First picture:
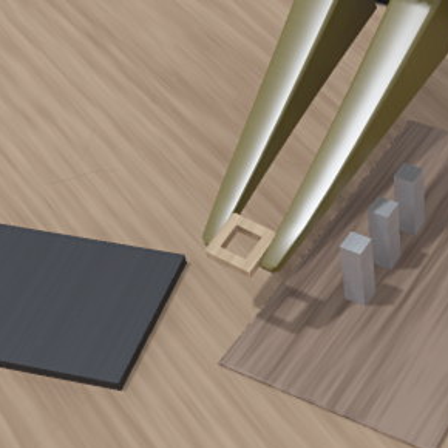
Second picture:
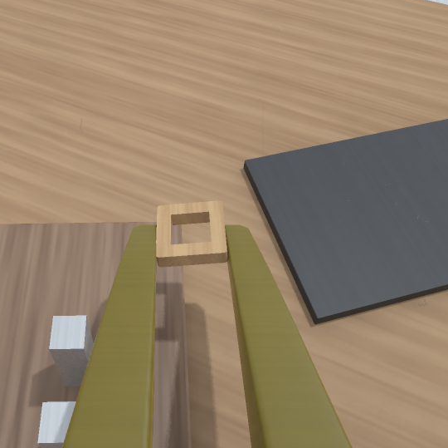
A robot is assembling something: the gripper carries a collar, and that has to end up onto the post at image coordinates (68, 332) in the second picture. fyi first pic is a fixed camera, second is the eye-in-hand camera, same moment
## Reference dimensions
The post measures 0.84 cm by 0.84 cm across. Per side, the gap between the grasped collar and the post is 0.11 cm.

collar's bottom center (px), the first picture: x=242, y=248
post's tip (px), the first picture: x=355, y=242
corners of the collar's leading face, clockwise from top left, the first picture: x=234, y=219, x=278, y=240, x=250, y=279, x=206, y=257
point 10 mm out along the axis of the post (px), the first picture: x=353, y=222
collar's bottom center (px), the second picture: x=191, y=238
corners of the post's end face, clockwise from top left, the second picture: x=53, y=316, x=86, y=315, x=83, y=348, x=49, y=349
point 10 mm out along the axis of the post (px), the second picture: x=62, y=314
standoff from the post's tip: 4 mm
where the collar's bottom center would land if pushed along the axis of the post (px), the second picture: x=191, y=246
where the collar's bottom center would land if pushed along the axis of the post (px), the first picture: x=244, y=257

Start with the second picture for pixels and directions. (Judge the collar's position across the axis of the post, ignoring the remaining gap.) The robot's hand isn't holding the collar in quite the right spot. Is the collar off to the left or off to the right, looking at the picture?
It's off to the right.

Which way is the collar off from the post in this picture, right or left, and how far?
Right, 34 mm

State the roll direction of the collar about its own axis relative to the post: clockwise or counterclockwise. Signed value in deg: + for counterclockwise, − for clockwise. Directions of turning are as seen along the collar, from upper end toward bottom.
-1

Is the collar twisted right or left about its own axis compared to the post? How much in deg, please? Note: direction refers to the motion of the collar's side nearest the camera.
left, 1 deg

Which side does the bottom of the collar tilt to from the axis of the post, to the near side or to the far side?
near side

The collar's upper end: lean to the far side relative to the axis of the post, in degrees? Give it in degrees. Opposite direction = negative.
10

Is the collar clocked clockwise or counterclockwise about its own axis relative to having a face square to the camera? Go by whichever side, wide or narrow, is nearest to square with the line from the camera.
clockwise

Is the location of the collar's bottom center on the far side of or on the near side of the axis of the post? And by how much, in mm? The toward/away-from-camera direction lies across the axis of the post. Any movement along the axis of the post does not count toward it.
far side, 20 mm

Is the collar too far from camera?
Yes

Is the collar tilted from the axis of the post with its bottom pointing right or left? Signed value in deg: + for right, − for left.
6

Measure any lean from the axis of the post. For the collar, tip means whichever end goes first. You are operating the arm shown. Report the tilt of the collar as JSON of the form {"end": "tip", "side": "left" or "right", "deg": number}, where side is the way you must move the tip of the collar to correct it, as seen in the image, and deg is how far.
{"end": "tip", "side": "left", "deg": 6}

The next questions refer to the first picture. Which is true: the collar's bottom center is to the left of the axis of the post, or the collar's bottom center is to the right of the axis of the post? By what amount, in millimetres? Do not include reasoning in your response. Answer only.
left, 40 mm
